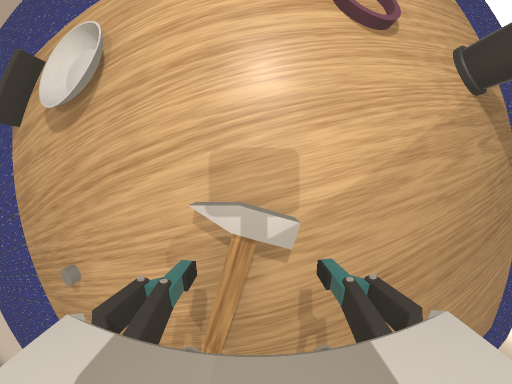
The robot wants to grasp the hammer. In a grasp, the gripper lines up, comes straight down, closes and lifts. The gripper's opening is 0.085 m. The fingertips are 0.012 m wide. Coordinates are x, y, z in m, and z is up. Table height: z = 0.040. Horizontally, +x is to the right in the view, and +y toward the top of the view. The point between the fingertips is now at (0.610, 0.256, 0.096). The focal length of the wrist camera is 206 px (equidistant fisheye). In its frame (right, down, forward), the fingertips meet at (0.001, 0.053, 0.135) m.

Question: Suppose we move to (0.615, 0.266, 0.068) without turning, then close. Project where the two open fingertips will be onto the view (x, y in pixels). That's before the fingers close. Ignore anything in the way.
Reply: (210, 243) and (313, 242)

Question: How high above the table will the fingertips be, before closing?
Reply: 0.028 m

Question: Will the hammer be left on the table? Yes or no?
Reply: Yes

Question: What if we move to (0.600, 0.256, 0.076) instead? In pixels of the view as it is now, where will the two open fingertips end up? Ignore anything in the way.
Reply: (190, 257) and (297, 257)

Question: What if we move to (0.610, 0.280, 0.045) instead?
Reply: (210, 221) and (303, 220)
